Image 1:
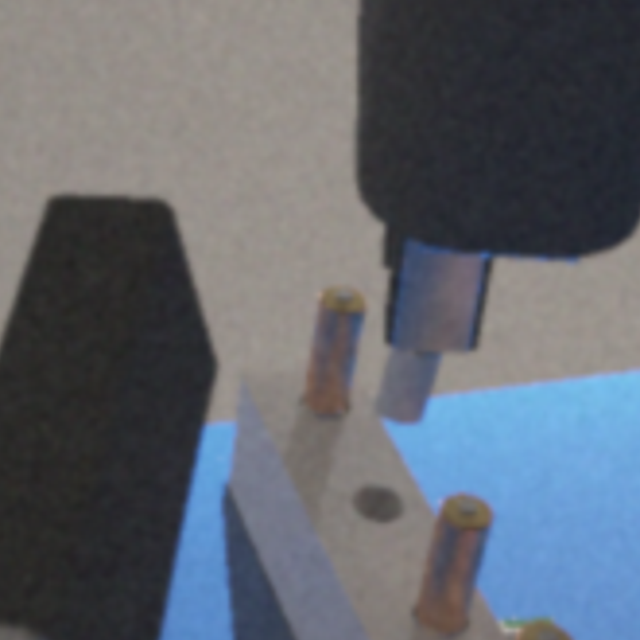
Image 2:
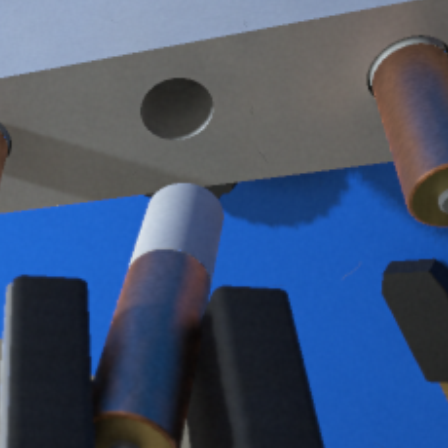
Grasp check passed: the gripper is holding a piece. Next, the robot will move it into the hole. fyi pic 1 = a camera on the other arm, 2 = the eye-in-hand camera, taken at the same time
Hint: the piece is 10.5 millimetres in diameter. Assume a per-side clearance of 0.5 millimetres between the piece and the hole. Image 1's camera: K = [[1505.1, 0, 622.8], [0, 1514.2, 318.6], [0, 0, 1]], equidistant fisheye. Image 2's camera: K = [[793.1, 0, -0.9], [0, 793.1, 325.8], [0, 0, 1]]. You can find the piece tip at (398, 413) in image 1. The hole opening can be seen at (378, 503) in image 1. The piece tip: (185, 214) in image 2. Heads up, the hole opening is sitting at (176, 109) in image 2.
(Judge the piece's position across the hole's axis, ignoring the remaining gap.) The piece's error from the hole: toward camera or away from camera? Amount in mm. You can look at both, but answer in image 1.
Toward camera, 1 mm.
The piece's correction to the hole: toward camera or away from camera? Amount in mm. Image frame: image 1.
Away from camera, 1 mm.
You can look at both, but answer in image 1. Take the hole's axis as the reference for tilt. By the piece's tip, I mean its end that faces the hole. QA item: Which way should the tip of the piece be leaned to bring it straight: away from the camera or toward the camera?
The tip should be leaned 10.2° away from the camera.
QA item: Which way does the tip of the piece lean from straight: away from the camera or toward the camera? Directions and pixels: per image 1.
The tip leans 10.2° toward the camera.
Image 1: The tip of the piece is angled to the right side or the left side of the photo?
It is angled to the left side.
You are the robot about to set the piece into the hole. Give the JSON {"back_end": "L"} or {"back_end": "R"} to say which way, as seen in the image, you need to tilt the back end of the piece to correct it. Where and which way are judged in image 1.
{"back_end": "L"}
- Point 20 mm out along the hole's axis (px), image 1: (393, 431)
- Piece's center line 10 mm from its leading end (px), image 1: (410, 370)
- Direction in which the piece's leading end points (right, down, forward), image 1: [-0.31, 0.88, 0.37]
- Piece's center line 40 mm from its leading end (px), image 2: (133, 421)
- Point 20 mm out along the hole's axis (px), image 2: (176, 187)
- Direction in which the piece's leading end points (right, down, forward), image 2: [0.30, -0.64, 0.71]
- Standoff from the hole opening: 26 mm
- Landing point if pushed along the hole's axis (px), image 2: (184, 110)
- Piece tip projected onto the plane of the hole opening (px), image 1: (378, 507)
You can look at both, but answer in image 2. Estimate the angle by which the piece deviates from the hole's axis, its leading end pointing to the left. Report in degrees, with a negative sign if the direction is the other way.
-7.9
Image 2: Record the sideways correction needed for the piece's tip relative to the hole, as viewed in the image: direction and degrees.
Left, 7.9°
